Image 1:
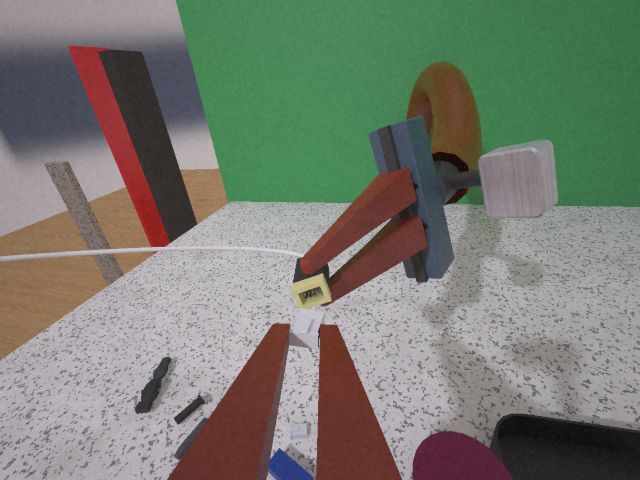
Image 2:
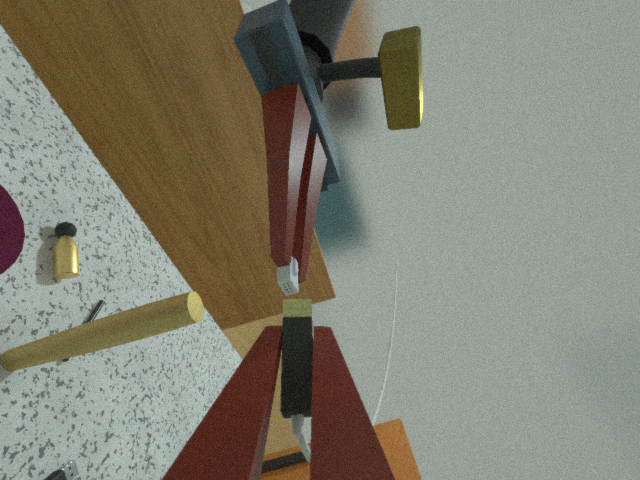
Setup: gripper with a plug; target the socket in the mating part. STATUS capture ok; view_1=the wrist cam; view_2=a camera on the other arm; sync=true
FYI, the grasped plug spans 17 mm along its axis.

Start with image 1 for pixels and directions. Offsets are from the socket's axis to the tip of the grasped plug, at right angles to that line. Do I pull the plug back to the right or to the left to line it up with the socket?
left
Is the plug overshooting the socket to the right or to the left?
right
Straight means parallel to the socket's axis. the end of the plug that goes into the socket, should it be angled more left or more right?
left
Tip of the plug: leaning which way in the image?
Right
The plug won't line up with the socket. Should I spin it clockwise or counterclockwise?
Spin it 21° counterclockwise.
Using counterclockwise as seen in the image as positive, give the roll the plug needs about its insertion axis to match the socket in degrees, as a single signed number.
21
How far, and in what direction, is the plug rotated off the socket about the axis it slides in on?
21 degrees clockwise
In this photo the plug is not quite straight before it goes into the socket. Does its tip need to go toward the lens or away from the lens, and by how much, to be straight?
Away from the lens, 6°
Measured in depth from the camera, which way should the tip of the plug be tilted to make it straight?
Away from the camera
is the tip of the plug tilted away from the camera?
no
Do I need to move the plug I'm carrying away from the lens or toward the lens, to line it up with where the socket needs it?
I need to move it toward the lens.
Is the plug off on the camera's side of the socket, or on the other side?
the other side
